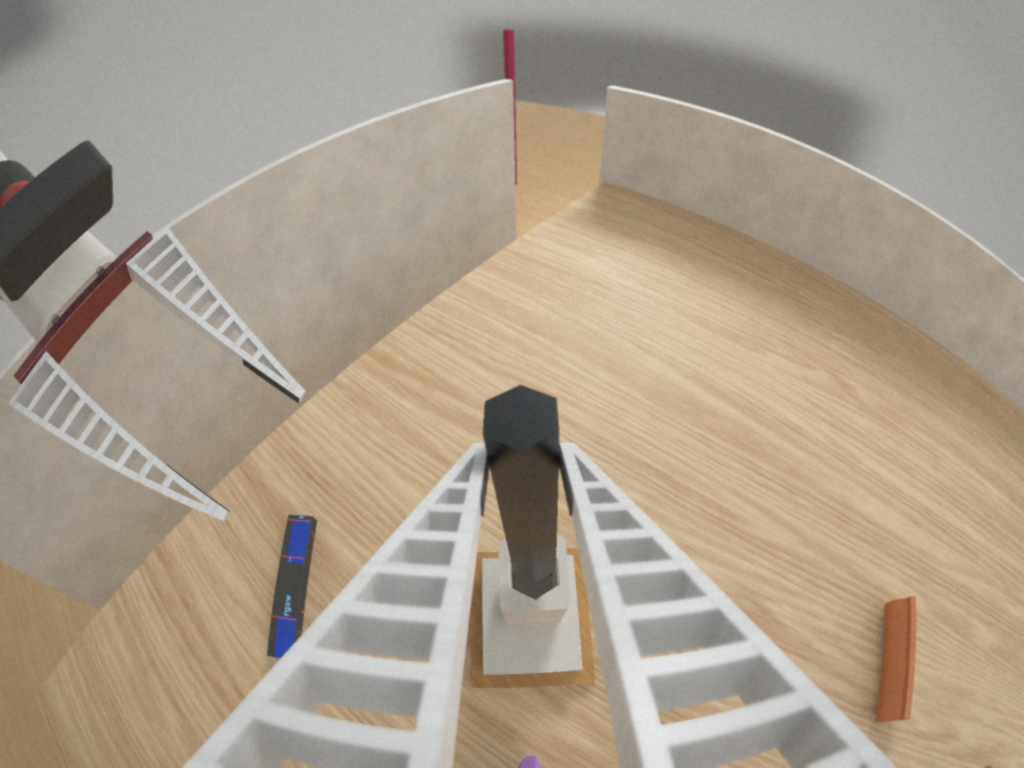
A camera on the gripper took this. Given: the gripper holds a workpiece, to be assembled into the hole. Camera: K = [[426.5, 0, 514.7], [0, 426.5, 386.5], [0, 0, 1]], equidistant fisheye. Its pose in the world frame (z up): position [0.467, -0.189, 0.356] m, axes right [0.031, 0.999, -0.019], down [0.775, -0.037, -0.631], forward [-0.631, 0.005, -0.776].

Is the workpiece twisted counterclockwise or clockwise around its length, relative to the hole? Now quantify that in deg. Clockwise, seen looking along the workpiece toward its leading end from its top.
Clockwise, 2°
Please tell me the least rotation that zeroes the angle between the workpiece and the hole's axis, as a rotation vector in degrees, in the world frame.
[-3, 5, 0]
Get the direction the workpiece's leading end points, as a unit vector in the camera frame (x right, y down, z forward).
[0.07, 0.69, 0.72]
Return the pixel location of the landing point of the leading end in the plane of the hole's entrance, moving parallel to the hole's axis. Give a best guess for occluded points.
[533, 566]
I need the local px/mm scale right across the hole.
2.0
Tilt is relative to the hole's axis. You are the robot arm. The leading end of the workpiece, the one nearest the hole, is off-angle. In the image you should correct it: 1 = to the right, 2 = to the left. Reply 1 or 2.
2
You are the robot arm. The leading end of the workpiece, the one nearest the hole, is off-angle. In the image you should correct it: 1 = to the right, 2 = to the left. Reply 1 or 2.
2
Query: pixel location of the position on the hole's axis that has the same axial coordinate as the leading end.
[534, 568]
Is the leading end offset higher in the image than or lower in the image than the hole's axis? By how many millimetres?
Higher, 4.1 mm
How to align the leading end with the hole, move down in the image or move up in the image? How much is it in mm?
Down, 4.1 mm
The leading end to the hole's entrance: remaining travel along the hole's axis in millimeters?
Unclear from nearly end-on: about 7 to 30 mm. A look from the side would settle it.
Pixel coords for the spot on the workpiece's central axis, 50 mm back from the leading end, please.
[530, 515]
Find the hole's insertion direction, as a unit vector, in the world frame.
[0.00, 0.00, -1.00]
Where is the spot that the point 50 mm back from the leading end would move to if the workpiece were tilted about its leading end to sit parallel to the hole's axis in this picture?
[537, 524]
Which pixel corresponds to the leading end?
[534, 560]
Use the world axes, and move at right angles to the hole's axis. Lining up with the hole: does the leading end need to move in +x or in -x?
+x
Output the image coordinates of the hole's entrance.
[533, 573]
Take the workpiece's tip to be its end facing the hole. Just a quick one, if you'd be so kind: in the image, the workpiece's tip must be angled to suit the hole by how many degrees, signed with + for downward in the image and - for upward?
-5°
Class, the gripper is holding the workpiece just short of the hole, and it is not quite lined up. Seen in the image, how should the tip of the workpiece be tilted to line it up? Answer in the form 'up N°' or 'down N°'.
up 5°
